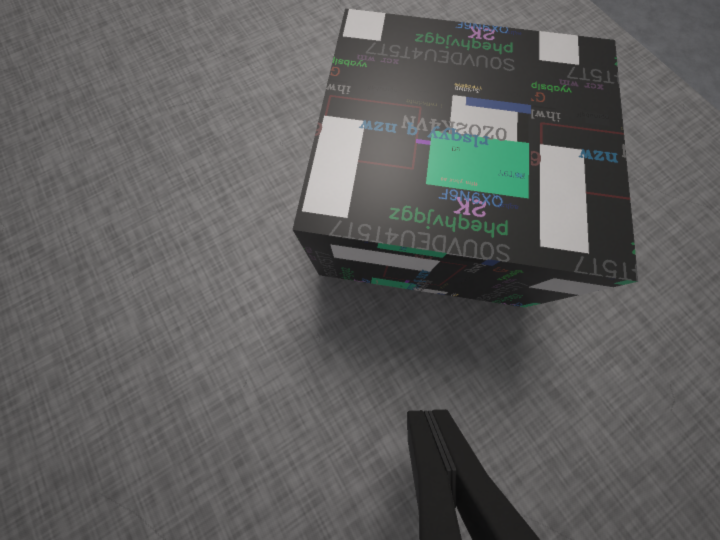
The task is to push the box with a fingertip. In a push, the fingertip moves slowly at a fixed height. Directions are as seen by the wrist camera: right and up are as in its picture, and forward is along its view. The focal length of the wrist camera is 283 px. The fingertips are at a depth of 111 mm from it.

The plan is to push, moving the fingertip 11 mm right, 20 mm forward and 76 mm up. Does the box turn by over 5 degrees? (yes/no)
no
